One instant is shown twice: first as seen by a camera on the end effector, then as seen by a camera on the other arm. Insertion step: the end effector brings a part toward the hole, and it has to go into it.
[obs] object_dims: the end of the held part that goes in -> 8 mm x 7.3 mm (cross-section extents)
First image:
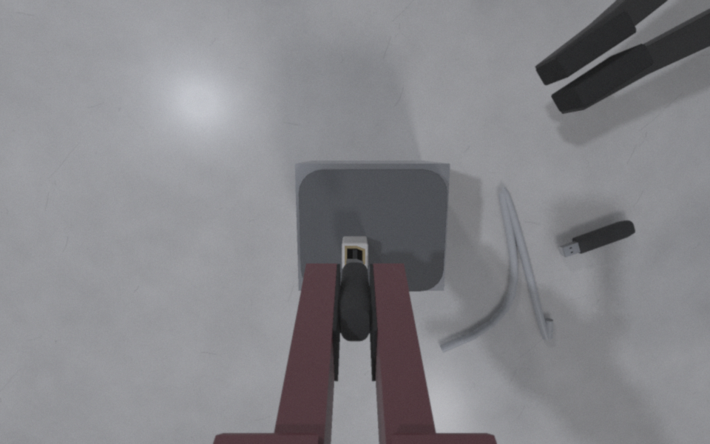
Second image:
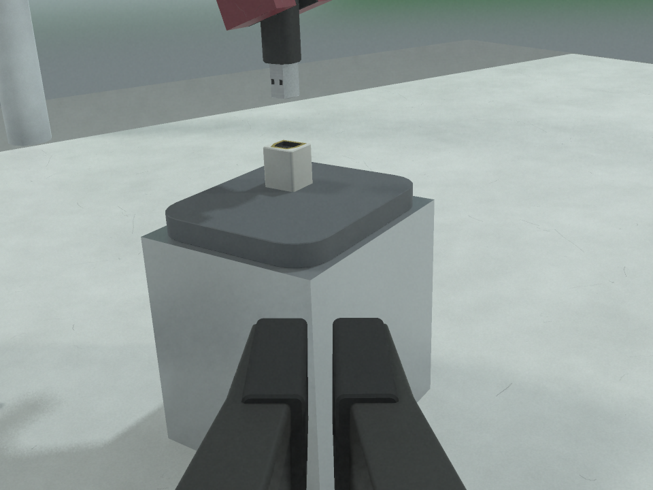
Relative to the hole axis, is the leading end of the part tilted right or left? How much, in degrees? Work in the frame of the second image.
0 degrees
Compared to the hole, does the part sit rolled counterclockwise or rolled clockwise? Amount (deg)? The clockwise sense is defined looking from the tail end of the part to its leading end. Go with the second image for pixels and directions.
0 degrees
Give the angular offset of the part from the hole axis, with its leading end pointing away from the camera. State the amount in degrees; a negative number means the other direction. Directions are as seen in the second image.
0
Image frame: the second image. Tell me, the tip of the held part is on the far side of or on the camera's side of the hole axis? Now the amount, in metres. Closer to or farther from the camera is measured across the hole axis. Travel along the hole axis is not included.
0.0000 m
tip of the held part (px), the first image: [354, 267]
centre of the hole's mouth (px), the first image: [354, 256]
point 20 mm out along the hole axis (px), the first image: [354, 269]
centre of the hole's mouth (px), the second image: [286, 144]
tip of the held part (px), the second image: [284, 96]
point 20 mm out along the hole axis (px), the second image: [283, 88]
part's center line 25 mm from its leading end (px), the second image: [280, 22]
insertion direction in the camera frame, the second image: [0.03, 0.92, 0.38]
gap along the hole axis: 0.0173 m
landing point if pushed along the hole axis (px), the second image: [286, 144]
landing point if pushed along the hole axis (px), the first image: [354, 256]
